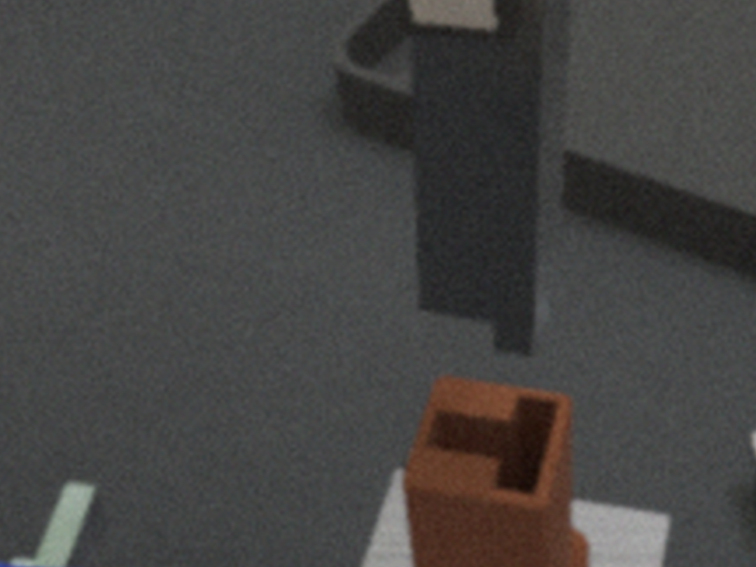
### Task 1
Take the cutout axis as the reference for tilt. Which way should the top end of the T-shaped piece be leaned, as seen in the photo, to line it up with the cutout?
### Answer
Left

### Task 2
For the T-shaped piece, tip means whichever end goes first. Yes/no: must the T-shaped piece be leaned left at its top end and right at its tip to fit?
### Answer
yes

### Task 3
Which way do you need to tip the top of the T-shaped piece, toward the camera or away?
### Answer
toward

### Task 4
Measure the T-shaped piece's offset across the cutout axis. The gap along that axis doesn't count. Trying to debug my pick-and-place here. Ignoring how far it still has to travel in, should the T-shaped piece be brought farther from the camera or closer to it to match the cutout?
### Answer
Farther

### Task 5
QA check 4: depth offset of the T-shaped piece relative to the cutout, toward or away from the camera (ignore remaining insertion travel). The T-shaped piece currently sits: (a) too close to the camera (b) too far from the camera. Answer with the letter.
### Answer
a

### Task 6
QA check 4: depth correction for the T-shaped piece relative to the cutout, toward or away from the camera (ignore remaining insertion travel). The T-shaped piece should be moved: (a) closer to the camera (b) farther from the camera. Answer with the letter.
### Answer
b
